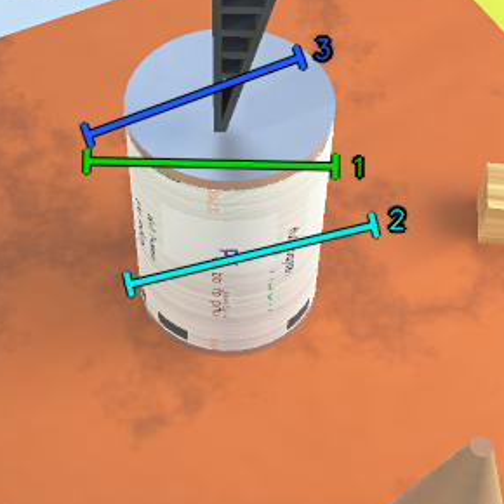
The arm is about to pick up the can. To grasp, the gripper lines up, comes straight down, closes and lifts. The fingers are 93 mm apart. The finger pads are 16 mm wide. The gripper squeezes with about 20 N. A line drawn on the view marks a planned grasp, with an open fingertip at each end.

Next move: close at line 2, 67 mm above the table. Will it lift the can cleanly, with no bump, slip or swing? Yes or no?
No
